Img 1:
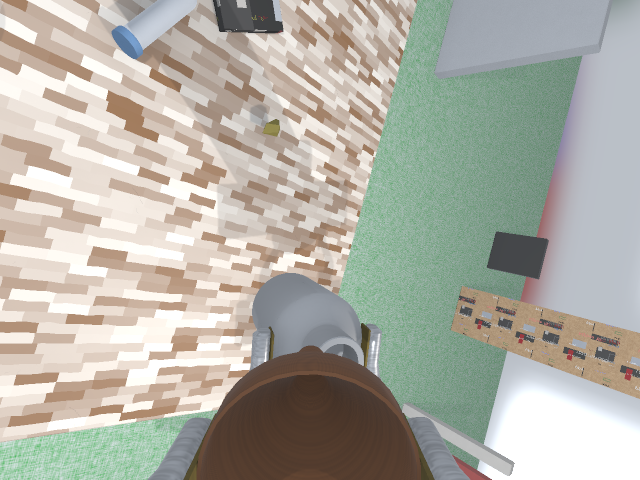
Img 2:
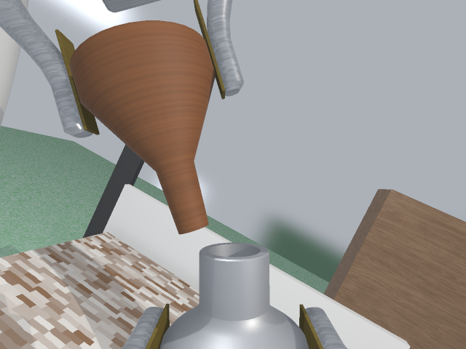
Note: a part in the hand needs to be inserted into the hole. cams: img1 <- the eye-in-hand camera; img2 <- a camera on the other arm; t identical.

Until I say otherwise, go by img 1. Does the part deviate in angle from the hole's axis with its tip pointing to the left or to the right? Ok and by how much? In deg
17 degrees right

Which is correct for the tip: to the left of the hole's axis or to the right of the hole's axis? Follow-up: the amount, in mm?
14 mm left

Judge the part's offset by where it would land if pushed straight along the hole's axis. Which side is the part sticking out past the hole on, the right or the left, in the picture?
left

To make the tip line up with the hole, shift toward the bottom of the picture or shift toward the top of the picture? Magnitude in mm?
6 mm down

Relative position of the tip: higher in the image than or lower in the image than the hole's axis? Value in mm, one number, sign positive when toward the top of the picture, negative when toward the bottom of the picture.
+6

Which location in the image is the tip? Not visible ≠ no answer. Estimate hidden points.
(310, 359)

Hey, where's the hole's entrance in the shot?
(339, 364)

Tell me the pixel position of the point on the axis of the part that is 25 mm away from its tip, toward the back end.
(310, 393)

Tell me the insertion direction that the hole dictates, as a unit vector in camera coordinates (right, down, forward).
[-0.31, -0.07, 0.95]

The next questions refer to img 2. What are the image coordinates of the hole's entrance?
(234, 249)

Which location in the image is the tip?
(193, 228)

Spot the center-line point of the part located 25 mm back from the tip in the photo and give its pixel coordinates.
(173, 160)

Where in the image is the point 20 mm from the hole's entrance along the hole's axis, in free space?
(234, 188)

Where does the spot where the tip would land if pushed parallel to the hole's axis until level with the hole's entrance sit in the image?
(193, 246)

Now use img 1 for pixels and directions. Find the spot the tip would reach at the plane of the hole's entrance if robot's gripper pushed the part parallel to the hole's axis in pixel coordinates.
(306, 353)

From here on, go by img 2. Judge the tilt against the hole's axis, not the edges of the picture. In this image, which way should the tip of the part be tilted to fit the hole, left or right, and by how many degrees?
Left, 17 degrees

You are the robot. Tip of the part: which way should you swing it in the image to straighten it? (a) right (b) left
b
